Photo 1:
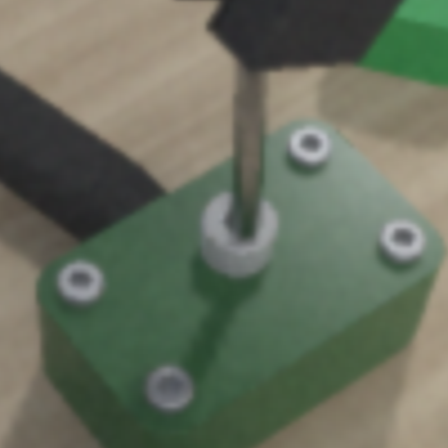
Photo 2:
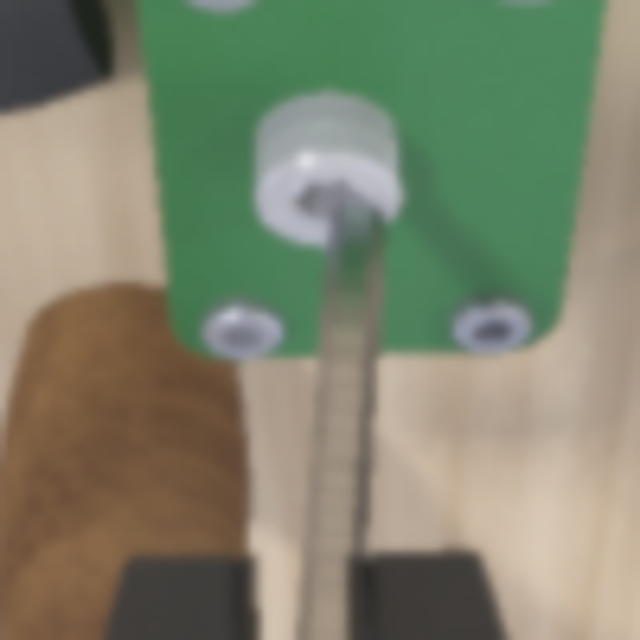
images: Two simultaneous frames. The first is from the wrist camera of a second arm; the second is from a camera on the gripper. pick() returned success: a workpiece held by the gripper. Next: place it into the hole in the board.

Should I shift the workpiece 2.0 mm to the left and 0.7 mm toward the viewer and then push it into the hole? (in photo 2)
Not yet. Tilt the workpiece's rear end 6 degrees to the right, pivoting on its tip. Then make that move, and guide it straight in.
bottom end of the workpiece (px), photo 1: (245, 231)
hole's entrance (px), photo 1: (240, 219)
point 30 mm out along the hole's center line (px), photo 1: (261, 56)
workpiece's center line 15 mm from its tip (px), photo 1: (248, 148)
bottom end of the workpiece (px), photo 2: (358, 213)
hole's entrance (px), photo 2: (328, 204)
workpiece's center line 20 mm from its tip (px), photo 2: (340, 475)
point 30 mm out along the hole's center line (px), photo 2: (346, 623)
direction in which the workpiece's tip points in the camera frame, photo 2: [0.09, -0.72, 0.69]
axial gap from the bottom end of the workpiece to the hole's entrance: 0.3 mm
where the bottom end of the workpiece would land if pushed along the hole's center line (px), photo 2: (358, 210)
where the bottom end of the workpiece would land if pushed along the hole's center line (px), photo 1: (245, 232)
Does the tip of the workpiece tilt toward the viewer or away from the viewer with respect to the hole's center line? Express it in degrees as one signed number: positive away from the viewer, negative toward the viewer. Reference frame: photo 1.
-4
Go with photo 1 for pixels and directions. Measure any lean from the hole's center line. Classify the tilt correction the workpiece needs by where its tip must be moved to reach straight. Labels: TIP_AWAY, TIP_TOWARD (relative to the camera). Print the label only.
TIP_AWAY
